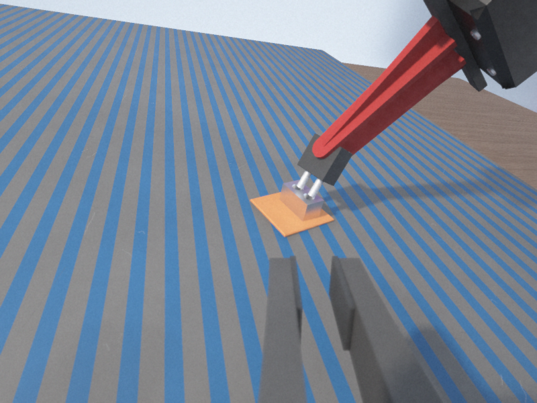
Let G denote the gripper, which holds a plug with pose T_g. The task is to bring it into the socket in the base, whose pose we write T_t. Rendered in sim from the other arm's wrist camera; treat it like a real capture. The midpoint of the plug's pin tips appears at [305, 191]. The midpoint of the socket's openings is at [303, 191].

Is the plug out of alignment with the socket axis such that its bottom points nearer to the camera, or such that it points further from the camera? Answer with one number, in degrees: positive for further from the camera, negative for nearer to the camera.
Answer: -23
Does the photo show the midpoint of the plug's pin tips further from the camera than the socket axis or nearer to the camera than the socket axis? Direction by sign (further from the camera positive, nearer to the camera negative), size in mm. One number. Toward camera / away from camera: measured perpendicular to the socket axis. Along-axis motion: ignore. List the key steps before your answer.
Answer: Bottom at [305, 191], socket at [303, 191]
Gap along the axis ≈ 1.7 mm
Pushed straight in, it lands at [304, 193]
Its miss has a component of 1.5 px nearer to the camera
Scale that way ≈ 0.79 px/mm
Offset = 1.5 / 0.79 = 1.9 mm
Final answer: -1.9
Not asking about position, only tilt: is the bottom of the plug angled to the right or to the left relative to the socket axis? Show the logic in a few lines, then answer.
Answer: Bottom at [305, 191]
20 mm back along its center line: [320, 164]
If it were straight, that would be at [312, 165]
The difference has a component of 8.1 px to the right
At about 1.59 px/mm, that's 8.1 / 1.59 = 5.1 mm
Its top leans asin(5.1 / 20) = 15° that way, so its bottom points to the left
Final answer: Left
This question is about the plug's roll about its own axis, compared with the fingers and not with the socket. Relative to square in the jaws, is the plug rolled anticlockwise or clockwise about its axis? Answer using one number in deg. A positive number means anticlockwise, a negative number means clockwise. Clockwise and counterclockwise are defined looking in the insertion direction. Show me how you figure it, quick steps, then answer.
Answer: Across its bottom, its midline runs from [297, 185] to [313, 197]
Square in the fingers, that would run from [297, 185] to [313, 197]
So it's rolled about 0°
Final answer: 0
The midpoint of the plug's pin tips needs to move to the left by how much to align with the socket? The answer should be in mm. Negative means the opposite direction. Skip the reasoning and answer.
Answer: 1.3
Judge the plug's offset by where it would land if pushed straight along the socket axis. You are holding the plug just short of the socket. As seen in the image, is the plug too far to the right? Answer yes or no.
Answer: Yes
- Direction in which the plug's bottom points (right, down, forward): [-0.48, 0.85, 0.21]
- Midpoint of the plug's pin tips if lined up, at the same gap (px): [303, 189]
